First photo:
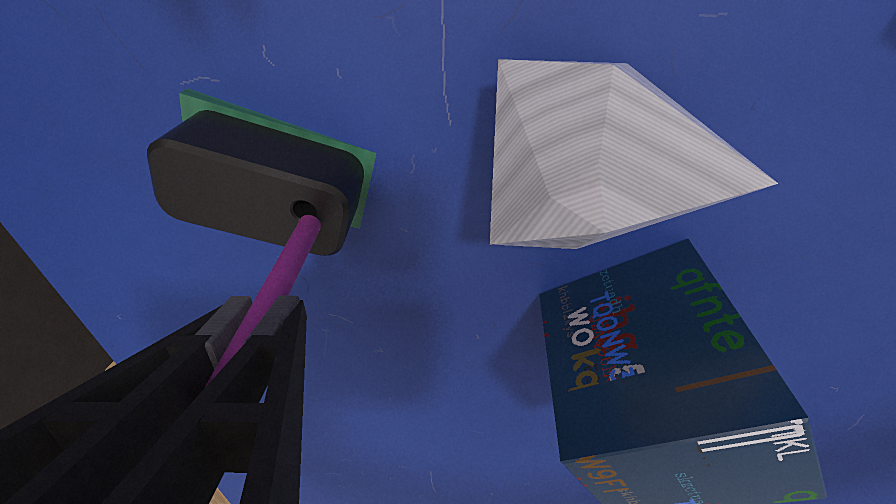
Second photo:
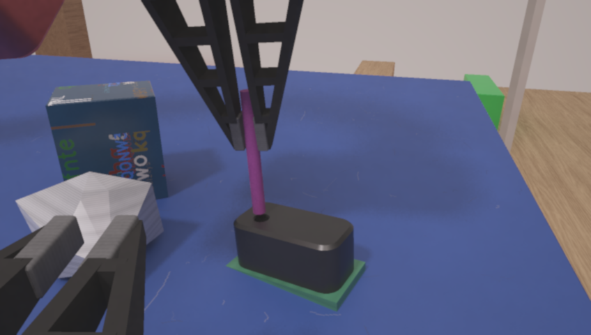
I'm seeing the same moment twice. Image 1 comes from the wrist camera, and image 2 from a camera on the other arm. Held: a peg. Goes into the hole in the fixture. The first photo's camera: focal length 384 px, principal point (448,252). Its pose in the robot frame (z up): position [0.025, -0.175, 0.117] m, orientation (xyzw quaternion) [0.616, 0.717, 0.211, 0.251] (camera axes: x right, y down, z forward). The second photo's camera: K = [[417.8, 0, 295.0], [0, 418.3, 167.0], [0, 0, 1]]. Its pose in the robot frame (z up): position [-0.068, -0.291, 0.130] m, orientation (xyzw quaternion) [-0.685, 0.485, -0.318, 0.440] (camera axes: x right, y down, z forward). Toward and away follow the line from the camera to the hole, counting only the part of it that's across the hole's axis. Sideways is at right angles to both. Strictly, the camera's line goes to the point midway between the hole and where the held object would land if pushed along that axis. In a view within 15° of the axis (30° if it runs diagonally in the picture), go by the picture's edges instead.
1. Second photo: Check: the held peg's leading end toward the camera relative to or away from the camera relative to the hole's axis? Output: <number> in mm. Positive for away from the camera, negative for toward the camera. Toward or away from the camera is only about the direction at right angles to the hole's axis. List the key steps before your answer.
The second photo: tip at (259,211), hole at (261,217)
The first photo: tip at (310,223), hole at (303,211)
Let g be the gap along the axis, d the offset away from the second photo's camera, and s the offset to the right in the second photo
s ≈ -0.6 mm
In the second photo it looks 3.1 mm out along the axis: 0.88 g + 0.47 d = 3.1
In the first photo it looks 3.2 mm across the axis (right is positive): 0.82 d - 0.57 s = 3.2
Solving: g = 1.7 mm, d = 3.5 mm
Answer: 3.5
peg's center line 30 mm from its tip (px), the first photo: (272,296)
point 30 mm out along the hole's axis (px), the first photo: (263,282)
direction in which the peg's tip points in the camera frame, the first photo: [0.02, -0.63, 0.77]
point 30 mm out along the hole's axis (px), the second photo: (255,159)
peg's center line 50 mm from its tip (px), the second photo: (249,111)
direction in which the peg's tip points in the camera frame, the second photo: [0.06, 0.93, 0.37]
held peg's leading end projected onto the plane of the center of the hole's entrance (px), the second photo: (259,214)
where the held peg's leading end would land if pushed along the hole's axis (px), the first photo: (312,220)
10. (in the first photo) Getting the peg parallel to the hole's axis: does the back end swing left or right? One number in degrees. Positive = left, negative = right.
0
